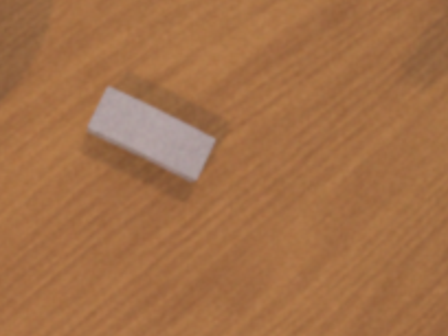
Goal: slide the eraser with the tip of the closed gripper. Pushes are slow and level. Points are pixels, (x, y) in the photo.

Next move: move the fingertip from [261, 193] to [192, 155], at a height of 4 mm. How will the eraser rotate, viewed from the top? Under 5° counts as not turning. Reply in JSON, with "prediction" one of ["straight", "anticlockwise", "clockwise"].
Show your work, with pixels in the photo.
In the photo, it goes mostly left.
The center of mass is at [150, 134].
The push's line passes through the center of mass.
Pushing left, through the center of mass, slides it with almost no turn.
Answer: {"prediction": "straight"}
